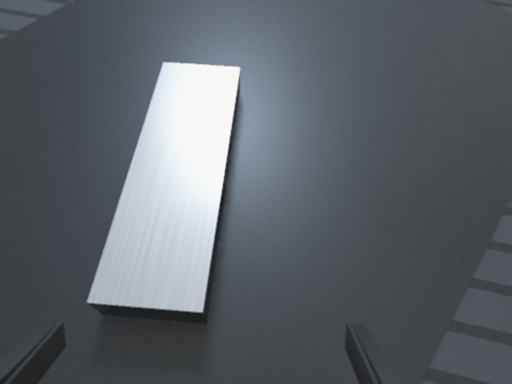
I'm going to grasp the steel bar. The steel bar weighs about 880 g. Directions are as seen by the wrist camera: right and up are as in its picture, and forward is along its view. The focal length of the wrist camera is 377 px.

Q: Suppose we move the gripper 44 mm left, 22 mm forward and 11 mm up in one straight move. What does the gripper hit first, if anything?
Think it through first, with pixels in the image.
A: Path of the gripper's tip: [206, 334] to [71, 268]
Height above the table: 68 mm to 54 mm
Nothing is in the way.
Answer: Nothing

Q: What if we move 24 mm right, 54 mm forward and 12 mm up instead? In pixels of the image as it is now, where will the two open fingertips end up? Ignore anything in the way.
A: [198, 249] and [373, 250]

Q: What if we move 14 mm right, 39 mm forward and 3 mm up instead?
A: [161, 282] and [358, 283]
